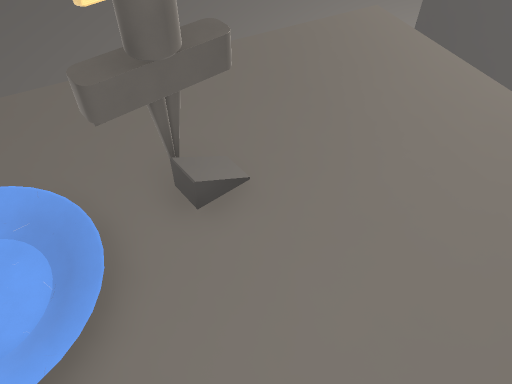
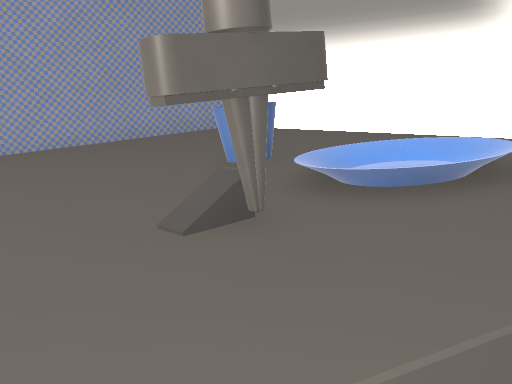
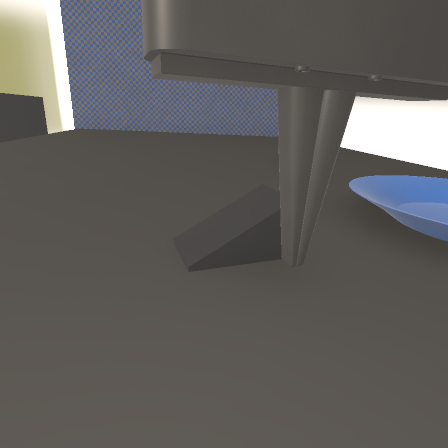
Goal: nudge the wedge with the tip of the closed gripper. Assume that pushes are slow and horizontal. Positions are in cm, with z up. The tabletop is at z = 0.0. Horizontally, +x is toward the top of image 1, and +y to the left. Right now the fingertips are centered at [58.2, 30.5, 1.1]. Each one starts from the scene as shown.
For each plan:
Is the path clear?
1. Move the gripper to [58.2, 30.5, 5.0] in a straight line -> Yes
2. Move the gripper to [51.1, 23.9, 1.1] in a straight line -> No
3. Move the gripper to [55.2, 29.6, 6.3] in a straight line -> Yes
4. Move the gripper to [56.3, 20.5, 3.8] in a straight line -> No
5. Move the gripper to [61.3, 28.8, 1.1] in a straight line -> Yes
